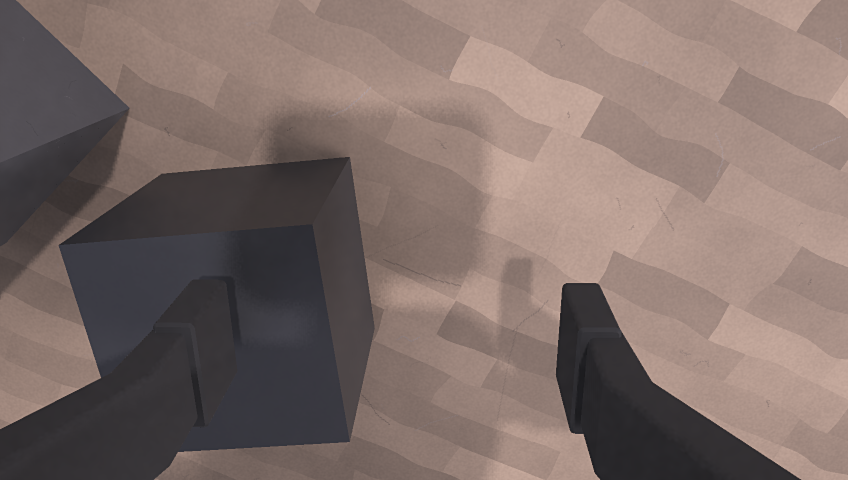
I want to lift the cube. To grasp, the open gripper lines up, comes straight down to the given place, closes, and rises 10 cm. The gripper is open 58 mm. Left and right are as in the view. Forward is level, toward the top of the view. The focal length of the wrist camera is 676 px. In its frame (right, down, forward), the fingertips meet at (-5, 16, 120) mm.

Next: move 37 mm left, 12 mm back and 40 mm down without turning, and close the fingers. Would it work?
Yes

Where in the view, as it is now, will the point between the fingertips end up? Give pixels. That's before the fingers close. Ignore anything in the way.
(256, 288)

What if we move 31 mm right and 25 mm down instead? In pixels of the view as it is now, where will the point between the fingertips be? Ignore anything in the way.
(550, 274)
